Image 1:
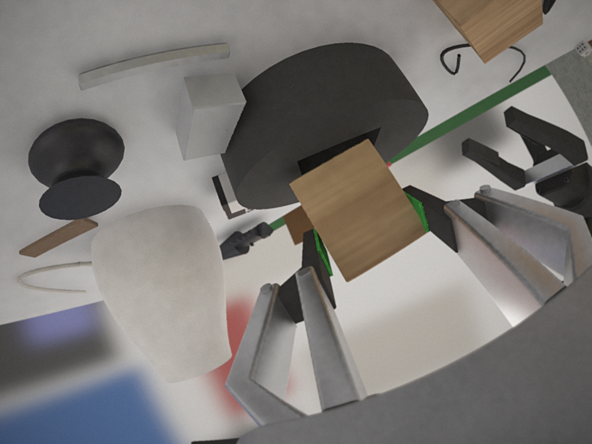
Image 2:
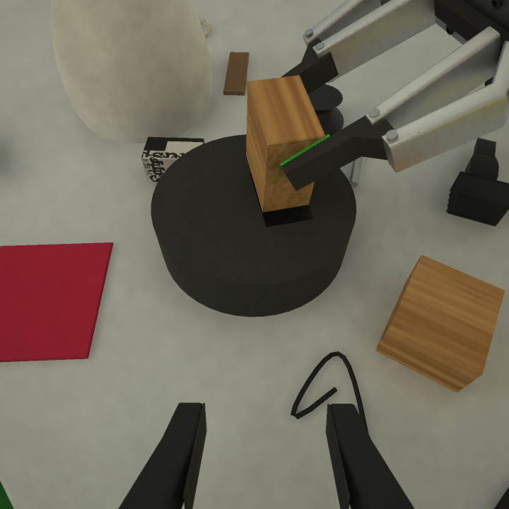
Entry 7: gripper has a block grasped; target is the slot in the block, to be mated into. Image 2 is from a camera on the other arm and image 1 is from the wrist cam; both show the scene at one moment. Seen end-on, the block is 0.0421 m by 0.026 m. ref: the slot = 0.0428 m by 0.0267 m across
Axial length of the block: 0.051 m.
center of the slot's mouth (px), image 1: (339, 153)
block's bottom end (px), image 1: (329, 168)
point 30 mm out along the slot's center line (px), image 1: (365, 207)
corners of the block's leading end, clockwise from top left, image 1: (289, 182), (366, 139), (361, 157), (296, 195)
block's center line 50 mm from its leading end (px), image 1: (382, 256)
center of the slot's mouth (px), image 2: (280, 195)
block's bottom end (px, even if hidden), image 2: (276, 179)
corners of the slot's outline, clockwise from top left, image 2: (249, 173), (292, 166), (314, 219), (266, 227)
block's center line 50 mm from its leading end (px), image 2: (285, 108)
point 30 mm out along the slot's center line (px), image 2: (283, 153)
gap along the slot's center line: 4.9 mm
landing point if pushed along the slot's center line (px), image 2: (275, 185)
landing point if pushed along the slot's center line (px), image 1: (325, 160)
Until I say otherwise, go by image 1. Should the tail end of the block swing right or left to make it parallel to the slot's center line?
left
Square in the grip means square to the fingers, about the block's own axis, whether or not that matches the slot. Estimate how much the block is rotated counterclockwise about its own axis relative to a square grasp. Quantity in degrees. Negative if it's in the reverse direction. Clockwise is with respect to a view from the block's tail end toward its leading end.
-4
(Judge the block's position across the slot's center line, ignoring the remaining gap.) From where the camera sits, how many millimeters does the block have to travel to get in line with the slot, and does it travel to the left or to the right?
7.8 mm, to the right
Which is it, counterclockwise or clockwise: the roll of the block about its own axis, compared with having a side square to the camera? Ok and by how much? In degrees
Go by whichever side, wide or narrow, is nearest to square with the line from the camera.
clockwise, 9°
